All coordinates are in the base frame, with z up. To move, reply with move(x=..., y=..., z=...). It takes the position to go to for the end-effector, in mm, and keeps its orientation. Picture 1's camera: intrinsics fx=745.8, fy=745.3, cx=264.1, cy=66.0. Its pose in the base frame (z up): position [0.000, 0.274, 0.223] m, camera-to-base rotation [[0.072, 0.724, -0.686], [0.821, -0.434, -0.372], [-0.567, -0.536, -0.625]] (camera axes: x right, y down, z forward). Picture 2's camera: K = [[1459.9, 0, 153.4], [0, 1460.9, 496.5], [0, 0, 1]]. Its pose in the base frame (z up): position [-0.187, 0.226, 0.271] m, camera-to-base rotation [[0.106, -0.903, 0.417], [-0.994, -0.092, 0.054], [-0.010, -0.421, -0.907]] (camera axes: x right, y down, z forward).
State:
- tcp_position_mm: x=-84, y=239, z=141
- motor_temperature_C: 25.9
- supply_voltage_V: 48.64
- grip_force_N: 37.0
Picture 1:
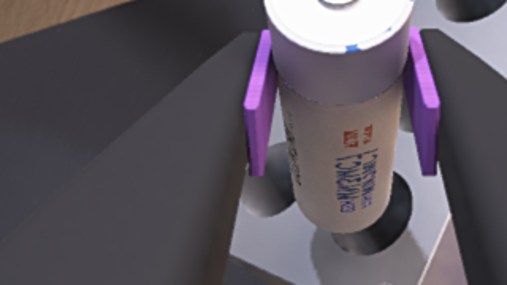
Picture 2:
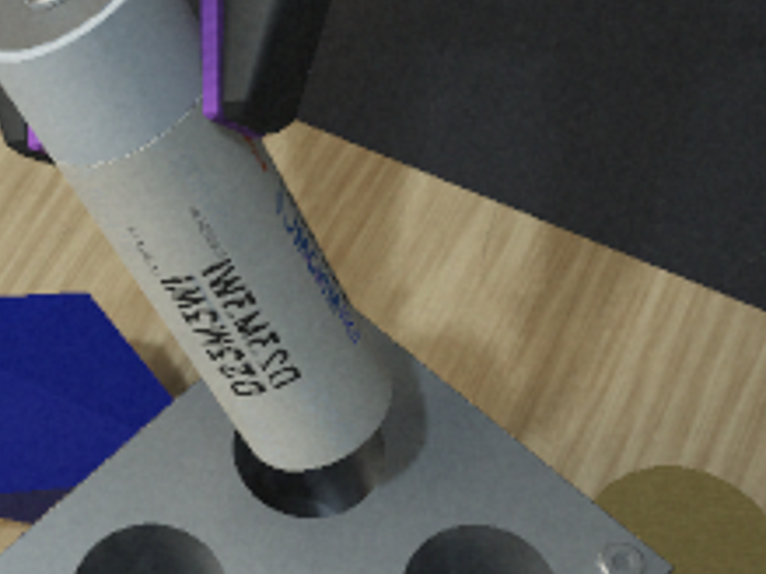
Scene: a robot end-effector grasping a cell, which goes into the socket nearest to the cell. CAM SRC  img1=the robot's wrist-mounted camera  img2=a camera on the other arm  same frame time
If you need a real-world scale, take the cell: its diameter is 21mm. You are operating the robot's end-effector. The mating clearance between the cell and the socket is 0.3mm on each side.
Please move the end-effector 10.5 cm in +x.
move(x=21, y=239, z=141)
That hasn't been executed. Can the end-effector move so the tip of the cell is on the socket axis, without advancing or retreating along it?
move(x=-84, y=239, z=141)
